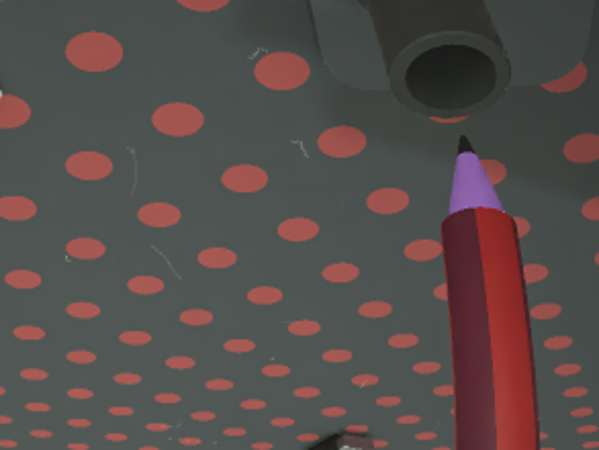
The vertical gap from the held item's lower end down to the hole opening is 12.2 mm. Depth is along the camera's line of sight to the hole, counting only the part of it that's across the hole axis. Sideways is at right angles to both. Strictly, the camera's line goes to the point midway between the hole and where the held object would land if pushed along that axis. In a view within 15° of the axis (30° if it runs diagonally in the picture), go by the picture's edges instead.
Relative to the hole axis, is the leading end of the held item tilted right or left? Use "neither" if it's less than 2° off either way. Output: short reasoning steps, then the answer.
Leading end at [463, 137]
30 mm back along its center line: [489, 319]
If it were straight, that would be at [504, 318]
The difference has a component of 15.3 px left
At about 7.57 px/mm, that's 15.3 / 7.57 = 2.0 mm
Its tail end leans asin(2.0 / 30) = 4° that way, so its leading end points right
=> Right

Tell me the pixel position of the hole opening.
[451, 78]

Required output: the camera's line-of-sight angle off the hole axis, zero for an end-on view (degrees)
45°

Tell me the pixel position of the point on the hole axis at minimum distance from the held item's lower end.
[469, 135]

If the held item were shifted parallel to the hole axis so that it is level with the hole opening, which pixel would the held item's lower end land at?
[445, 80]
